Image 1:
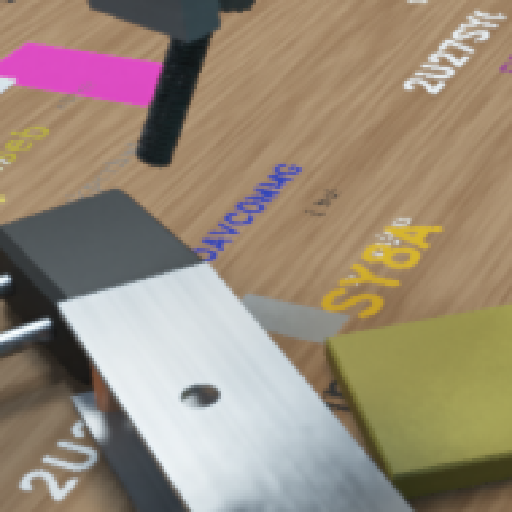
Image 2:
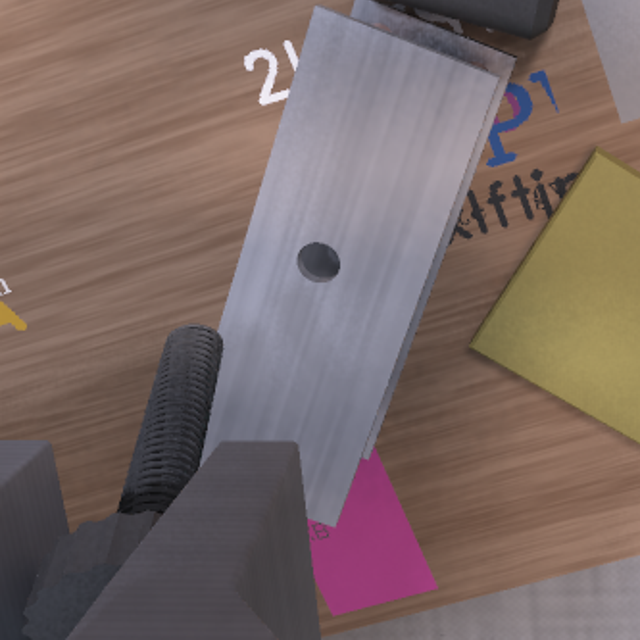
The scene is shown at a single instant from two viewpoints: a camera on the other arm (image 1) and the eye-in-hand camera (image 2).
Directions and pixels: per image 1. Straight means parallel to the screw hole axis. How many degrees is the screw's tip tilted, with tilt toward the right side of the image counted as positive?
-21°

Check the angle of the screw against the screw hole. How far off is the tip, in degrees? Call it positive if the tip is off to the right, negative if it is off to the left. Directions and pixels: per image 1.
-21°

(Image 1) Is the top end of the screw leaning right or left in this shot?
Right.

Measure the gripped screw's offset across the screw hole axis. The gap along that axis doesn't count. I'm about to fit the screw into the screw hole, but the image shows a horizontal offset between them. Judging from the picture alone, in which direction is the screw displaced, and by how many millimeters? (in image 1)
Left, 3.5 mm.

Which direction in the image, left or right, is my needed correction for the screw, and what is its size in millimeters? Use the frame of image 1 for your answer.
Right, 3.5 mm

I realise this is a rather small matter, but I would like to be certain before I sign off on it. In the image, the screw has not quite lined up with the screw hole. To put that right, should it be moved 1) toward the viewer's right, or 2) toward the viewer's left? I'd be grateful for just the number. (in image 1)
1

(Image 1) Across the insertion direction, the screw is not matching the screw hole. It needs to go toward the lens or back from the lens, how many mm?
Toward the lens, 5.4 mm.

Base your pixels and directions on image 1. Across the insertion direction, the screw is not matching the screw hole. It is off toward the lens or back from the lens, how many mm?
Back from the lens, 5.4 mm.

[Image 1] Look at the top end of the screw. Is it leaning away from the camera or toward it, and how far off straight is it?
Toward the camera, 2 degrees
